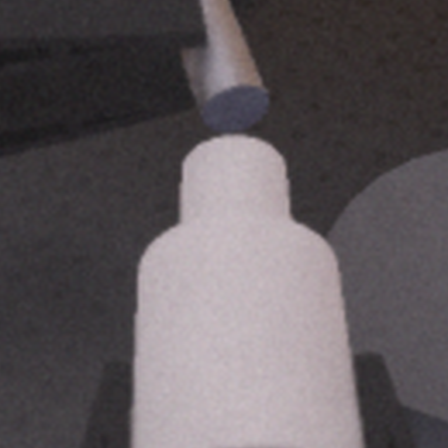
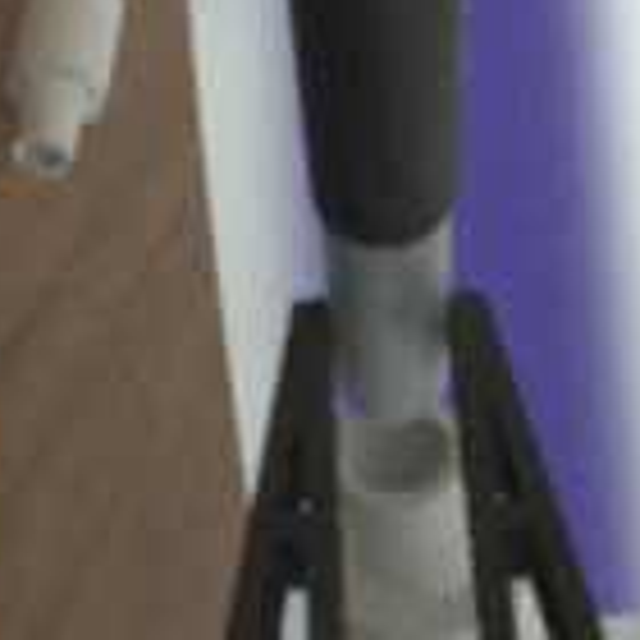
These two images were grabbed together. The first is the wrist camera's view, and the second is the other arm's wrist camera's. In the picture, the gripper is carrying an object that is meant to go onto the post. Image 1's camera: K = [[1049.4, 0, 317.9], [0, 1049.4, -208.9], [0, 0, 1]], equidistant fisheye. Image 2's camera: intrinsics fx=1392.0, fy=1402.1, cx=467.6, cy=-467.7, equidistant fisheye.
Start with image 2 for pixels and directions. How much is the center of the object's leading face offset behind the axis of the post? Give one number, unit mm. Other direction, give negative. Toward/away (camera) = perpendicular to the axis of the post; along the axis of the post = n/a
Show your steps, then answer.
Image 2: leading end at [398, 451], post at [392, 377]
Image 1: leading end at [233, 171], post at [235, 109]
Let g be the gap along the axis, d the offset away from image 2's camera, and s the offset to the right in image 2
s ≈ 0.2 mm
In image 2 it looks 8.6 mm out along the axis: 0.41 g - 0.91 d = 8.6
In image 1 it looks 9.0 mm out along the axis: 0.77 g + 0.11 d - 0.63 s = 9.0
Solving: g = 12.4 mm, d = -3.9 mm
Answer: -3.9
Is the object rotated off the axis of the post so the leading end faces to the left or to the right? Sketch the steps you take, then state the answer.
Leading end at [398, 451]
30 mm back along its center line: [437, 576]
If it were straight, that would be at [402, 529]
The difference has a component of 31.9 px to the right
At about 8.01 px/mm, that's 31.9 / 8.01 = 4.0 mm
Its tail end leans asin(4.0 / 30) = 8° that way, so its leading end points to the left
Answer: Left
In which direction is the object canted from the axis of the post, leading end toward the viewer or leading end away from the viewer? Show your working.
Leading end at [398, 451]
30 mm back along its center line: [437, 576]
If it were straight, that would be at [402, 529]
The difference has a component of 50.3 px toward the viewer
At about 7.07 px/mm, that's 50.3 / 7.07 = 7.1 mm
Its tail end leans asin(7.1 / 30) = 14° that way, so its leading end points away from the viewer
Answer: Away
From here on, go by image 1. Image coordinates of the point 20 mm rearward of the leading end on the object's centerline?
[238, 270]
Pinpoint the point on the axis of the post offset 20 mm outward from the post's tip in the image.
[272, 203]
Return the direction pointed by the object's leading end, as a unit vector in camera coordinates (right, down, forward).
[-0.09, -0.41, 0.91]
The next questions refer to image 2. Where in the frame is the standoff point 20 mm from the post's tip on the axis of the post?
[395, 443]
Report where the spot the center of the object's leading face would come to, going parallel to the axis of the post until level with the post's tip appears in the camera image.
[396, 409]
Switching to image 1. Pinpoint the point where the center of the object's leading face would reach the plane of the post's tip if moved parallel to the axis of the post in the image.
[212, 113]
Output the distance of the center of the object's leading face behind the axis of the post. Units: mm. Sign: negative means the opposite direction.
-0.8
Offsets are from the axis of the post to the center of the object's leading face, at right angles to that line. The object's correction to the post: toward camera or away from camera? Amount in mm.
Away from camera, 0.8 mm.
